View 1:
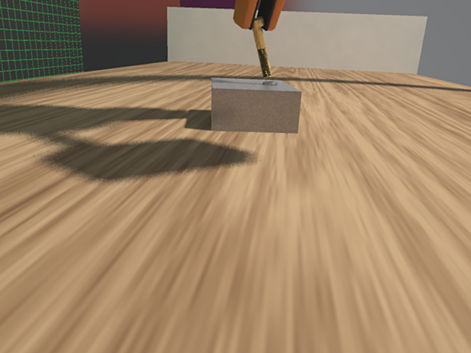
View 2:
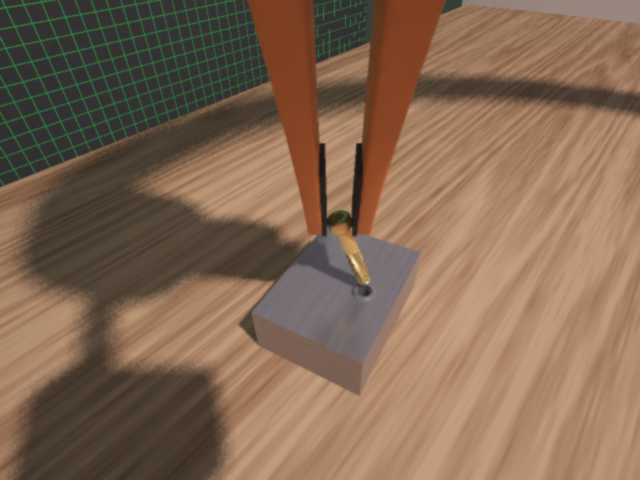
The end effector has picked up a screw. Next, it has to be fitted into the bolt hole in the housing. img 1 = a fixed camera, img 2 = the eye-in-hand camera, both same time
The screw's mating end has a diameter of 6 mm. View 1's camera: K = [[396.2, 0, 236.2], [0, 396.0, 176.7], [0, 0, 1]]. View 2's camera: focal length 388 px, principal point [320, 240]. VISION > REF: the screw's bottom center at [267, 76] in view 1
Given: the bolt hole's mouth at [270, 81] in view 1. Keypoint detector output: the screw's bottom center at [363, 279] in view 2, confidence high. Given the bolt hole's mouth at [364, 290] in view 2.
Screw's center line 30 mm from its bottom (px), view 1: [256, 27]
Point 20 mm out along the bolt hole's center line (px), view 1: [272, 48]
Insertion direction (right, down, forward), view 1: [-0.04, 0.95, 0.32]
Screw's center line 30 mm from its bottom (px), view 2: [341, 226]
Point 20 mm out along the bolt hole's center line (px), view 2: [367, 255]
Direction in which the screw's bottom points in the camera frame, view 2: [0.35, 0.72, 0.60]
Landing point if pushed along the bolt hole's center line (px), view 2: [363, 284]
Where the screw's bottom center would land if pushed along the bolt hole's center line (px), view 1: [267, 81]

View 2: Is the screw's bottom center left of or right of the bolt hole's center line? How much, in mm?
Left, 0.5 mm

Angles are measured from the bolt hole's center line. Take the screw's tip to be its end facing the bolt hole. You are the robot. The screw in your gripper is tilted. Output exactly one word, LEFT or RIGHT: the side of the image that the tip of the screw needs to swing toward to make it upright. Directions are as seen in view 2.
LEFT

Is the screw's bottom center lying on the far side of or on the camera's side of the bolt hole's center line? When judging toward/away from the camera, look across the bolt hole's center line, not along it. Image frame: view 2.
Far side

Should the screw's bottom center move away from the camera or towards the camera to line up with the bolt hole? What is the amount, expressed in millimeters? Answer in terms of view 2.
Towards, 3.3 mm

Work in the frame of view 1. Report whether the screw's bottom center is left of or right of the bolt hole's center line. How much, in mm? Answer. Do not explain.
Left, 2.1 mm

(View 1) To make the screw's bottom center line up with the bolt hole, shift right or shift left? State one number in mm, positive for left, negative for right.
-2.1
